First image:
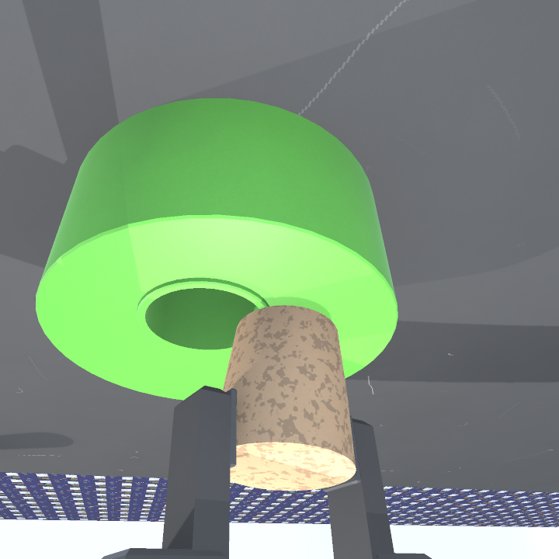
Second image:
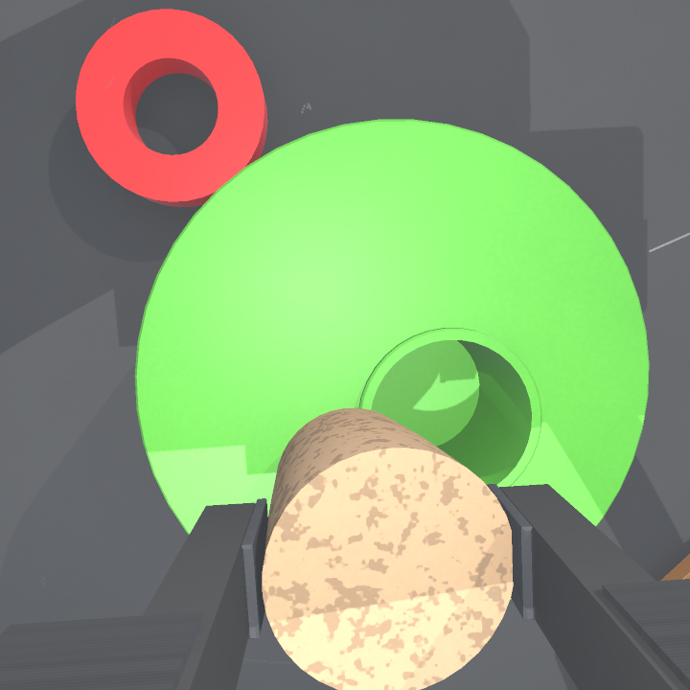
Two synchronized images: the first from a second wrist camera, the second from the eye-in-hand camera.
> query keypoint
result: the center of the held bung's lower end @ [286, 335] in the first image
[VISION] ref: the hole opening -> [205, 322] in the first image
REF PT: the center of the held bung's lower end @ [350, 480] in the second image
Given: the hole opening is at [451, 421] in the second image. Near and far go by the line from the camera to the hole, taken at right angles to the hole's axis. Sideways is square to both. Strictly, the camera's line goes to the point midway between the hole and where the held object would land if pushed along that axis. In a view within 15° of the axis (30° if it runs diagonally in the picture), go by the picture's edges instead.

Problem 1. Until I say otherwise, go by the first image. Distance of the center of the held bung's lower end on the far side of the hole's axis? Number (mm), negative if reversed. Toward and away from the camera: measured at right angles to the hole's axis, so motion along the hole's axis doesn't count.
2.8
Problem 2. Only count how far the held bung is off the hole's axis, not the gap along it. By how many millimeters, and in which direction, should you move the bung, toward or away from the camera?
2.8 mm toward the camera
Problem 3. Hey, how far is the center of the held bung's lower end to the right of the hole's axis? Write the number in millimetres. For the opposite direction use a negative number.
20.8
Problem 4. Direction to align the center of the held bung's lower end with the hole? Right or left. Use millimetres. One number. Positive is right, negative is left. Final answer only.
-20.8
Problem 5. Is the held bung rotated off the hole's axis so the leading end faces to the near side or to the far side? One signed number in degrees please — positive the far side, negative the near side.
3
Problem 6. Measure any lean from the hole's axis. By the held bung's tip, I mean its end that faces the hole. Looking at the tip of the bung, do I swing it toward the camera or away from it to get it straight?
Toward
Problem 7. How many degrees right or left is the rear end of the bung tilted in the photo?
4° left.
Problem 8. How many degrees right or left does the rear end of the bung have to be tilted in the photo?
4° right.
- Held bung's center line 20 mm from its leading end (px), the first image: [284, 409]
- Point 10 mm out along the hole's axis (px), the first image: [202, 357]
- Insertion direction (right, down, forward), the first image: [-0.03, -0.80, 0.60]
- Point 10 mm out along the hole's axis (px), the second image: [465, 435]
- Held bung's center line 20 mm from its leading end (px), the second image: [371, 527]
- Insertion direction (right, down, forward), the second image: [-0.05, -0.10, 0.99]
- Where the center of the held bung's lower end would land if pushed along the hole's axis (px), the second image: [349, 476]
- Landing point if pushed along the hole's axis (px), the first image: [286, 328]
